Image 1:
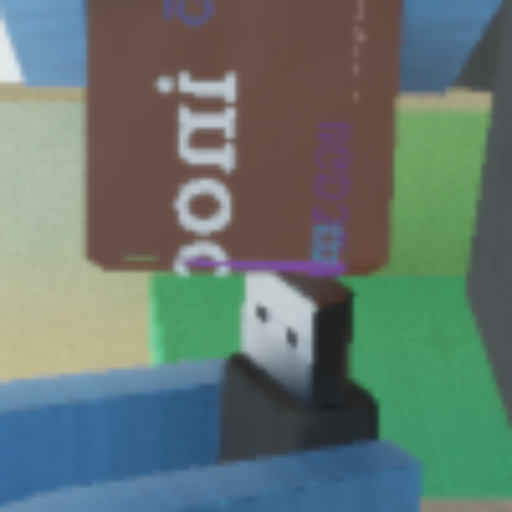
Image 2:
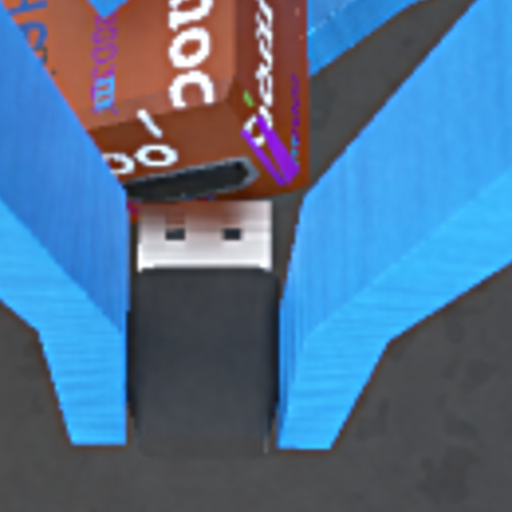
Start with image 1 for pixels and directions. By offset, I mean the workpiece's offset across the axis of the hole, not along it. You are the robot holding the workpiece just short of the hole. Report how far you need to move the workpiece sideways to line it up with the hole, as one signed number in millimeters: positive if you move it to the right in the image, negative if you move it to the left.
-2 mm

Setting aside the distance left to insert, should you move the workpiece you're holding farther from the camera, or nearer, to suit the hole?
Farther

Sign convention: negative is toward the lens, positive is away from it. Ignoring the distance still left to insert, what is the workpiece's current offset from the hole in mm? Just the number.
-1

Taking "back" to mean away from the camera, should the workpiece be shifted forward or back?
back
